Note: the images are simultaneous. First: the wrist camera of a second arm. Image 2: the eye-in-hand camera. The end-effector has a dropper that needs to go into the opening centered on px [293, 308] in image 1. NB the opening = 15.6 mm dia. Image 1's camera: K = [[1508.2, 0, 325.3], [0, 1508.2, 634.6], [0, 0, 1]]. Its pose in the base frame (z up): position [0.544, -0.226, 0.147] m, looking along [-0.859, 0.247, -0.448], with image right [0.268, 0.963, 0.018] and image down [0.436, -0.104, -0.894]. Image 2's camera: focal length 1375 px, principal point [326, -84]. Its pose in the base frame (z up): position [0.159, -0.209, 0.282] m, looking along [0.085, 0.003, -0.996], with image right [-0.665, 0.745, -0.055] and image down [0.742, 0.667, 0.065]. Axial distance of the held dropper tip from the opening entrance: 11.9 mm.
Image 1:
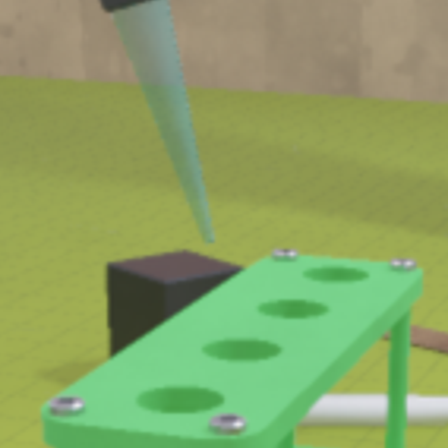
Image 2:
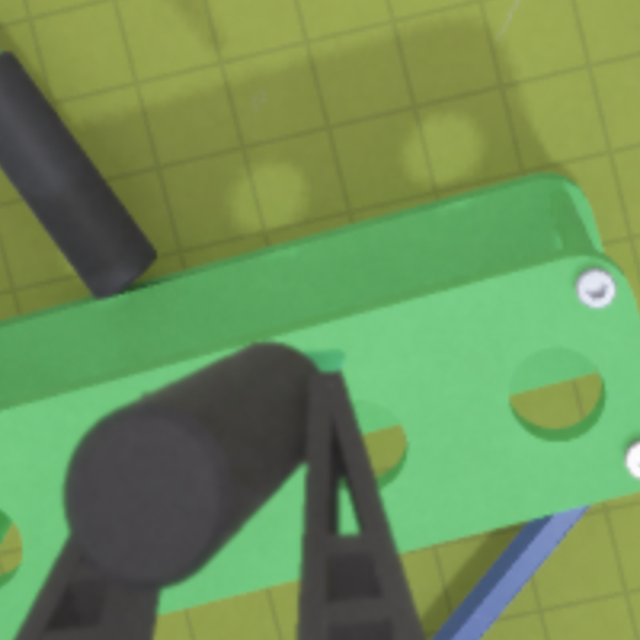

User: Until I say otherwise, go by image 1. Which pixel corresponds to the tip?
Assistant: [209, 242]
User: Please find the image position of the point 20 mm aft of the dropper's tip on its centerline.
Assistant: [181, 147]
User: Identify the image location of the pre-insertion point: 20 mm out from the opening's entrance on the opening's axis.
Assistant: [293, 212]
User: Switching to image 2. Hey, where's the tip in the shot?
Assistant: [337, 357]
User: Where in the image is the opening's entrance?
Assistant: [359, 446]
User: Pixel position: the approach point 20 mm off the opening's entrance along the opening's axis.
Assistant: [355, 507]
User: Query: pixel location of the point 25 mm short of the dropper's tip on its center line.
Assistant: [307, 378]
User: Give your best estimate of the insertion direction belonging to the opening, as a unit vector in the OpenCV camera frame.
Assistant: [0.06, -0.07, 1.00]
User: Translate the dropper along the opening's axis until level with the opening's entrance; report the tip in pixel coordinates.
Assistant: [341, 328]
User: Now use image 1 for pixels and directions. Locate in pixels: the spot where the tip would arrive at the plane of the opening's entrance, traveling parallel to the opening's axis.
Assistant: [210, 297]
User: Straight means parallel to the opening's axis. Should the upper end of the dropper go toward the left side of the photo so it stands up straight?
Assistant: No
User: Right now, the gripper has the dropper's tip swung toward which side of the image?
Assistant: Right
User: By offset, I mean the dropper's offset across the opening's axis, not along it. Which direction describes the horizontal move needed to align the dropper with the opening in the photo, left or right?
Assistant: Right
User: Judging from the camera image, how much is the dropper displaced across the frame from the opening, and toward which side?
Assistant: 17.7 mm toward the left
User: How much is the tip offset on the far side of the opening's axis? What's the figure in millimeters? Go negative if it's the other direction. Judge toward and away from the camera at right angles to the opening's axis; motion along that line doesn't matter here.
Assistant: 8.9
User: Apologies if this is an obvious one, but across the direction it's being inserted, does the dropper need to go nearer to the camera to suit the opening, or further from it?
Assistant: nearer
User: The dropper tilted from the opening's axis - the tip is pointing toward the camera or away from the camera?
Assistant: toward
